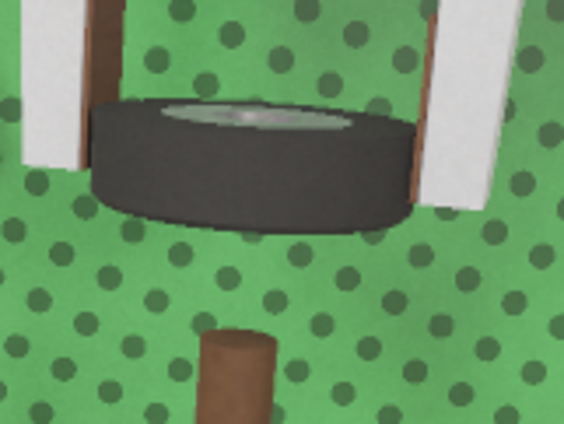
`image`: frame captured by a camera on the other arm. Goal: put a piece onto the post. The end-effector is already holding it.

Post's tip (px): (239, 338)
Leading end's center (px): (249, 205)
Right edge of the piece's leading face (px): (410, 216)
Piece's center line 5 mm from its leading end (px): (253, 159)
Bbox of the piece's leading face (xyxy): [90, 179, 411, 236]
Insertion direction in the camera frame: [-0.05, 0.96, 0.27]
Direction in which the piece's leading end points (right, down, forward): [-0.05, 0.96, 0.27]
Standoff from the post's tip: 15.0 mm
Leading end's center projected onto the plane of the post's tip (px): (239, 338)
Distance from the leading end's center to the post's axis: 0.0 mm
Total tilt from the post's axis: 0 deg
